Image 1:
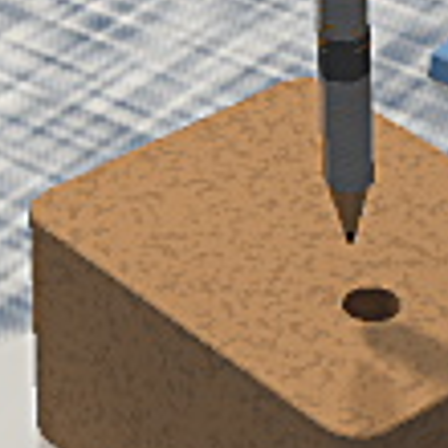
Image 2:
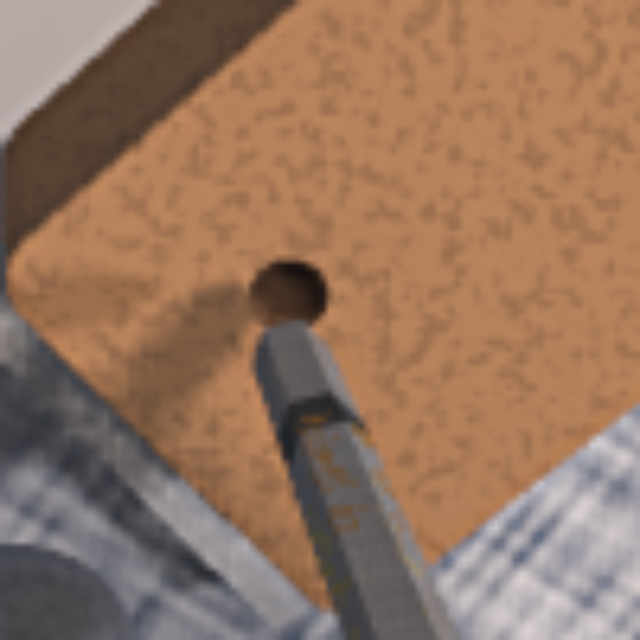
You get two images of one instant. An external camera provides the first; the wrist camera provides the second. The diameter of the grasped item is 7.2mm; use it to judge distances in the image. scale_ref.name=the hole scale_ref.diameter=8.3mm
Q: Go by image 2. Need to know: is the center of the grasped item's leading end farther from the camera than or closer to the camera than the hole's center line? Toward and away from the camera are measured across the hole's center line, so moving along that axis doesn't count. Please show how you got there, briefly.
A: Image 2: leading end at (274, 315), hole at (288, 296)
Image 1: leading end at (350, 242), hole at (371, 304)
Let g be the gap along the axis, d the offset away from image 2's camera, and s the offset to the right in image 2
s ≈ -1.9 mm
In image 2 it looks 1.3 mm out along the axis: 0.4 g + 0.92 d + 0.01 s = 1.3
In image 1 it looks 8.1 mm out along the axis: 0.8 g + 0.21 d + 0.56 s = 8.1
Solving: g = 12.5 mm, d = -4.0 mm
Final answer: closer
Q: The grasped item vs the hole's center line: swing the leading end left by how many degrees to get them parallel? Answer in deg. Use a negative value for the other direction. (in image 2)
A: -1
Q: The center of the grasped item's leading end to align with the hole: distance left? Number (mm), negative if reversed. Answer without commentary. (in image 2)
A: -1.9
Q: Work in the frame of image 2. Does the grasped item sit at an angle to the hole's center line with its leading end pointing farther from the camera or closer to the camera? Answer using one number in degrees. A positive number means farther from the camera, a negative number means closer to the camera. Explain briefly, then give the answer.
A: If it were straight, the grasped item would be seen about 24° from end-on
It's seen about 21° from end-on
Its tail end leans 24 - 21 = 3° closer to the camera, so its leading end points farther from the camera
Final answer: 3
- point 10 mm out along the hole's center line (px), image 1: (373, 244)
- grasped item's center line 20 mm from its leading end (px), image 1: (346, 117)
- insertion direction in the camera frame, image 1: [-0.04, 0.84, 0.53]
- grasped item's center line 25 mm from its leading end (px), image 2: (314, 419)
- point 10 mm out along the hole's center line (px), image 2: (302, 336)
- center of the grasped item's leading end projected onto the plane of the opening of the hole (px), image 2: (258, 267)
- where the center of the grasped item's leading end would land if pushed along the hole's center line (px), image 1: (348, 317)
